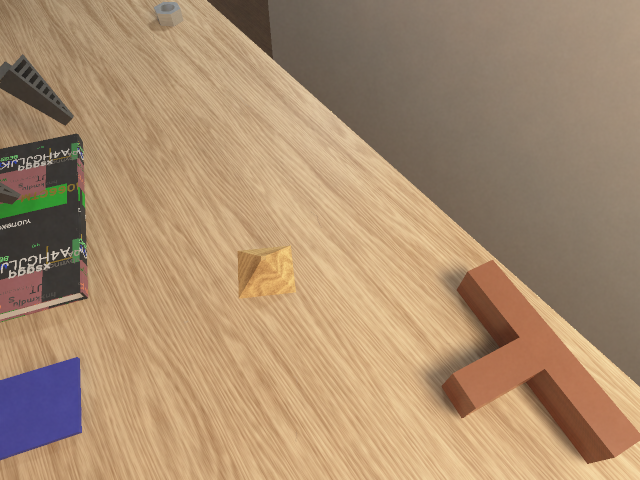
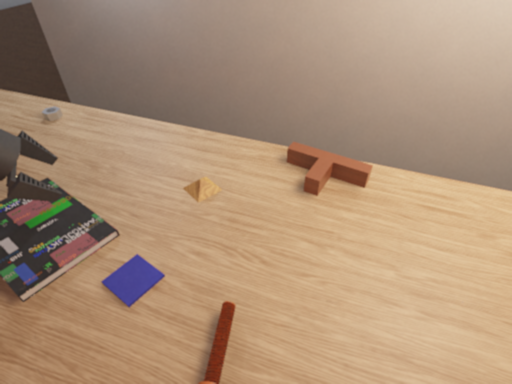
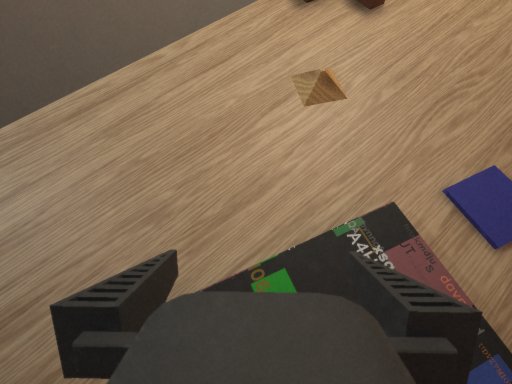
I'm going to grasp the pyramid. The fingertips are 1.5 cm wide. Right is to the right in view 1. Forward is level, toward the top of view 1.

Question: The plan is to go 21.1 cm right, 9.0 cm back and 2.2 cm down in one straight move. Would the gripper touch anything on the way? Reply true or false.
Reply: false
